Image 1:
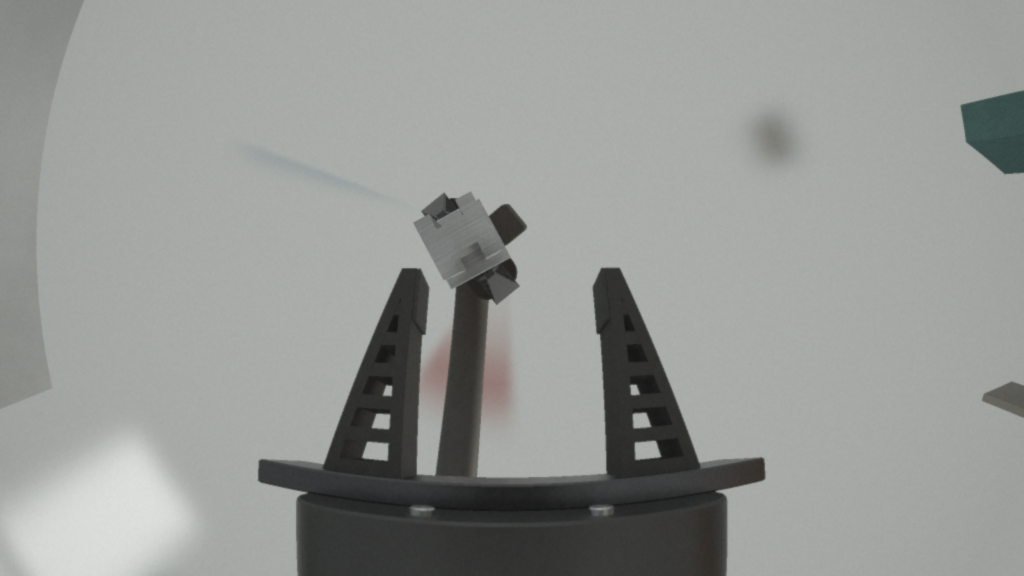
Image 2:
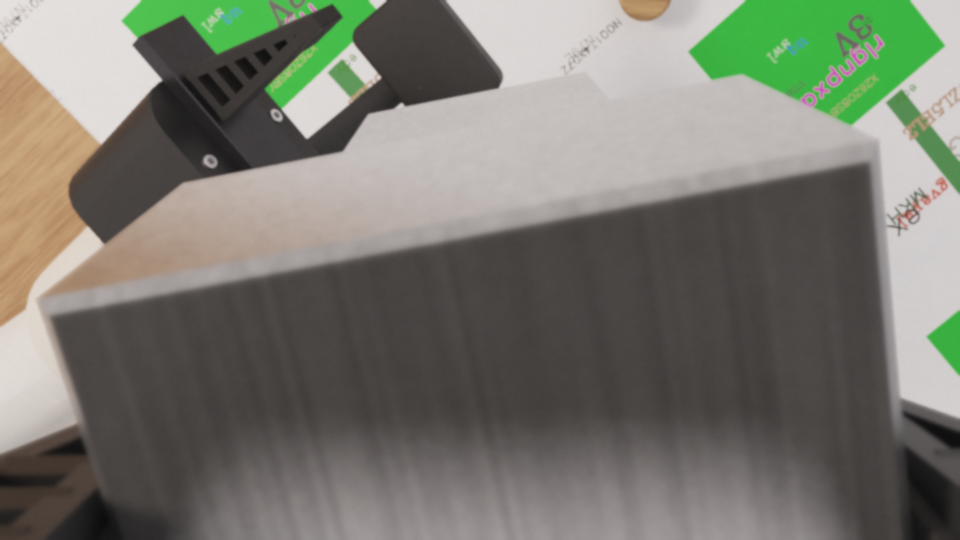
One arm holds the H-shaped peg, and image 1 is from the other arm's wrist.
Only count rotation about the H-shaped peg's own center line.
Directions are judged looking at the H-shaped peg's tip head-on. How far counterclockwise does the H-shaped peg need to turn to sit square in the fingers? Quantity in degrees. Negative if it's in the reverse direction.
11
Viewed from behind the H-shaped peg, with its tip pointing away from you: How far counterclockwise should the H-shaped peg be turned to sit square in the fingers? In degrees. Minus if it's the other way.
-11
